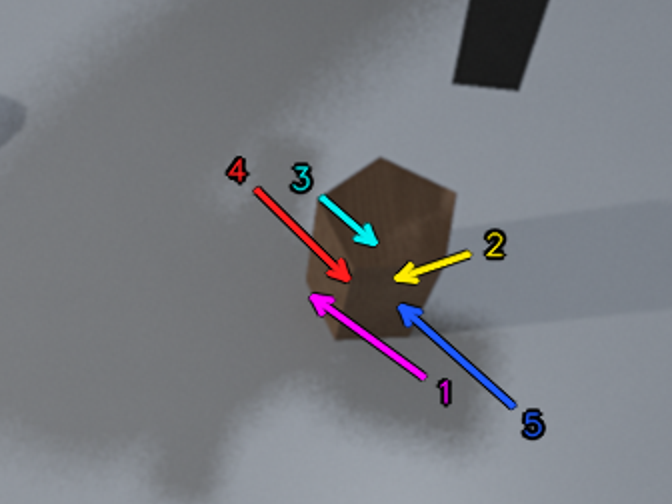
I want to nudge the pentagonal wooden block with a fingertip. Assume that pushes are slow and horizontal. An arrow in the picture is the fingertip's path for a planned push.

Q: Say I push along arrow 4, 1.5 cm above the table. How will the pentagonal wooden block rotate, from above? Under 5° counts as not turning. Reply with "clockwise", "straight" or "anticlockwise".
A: anticlockwise
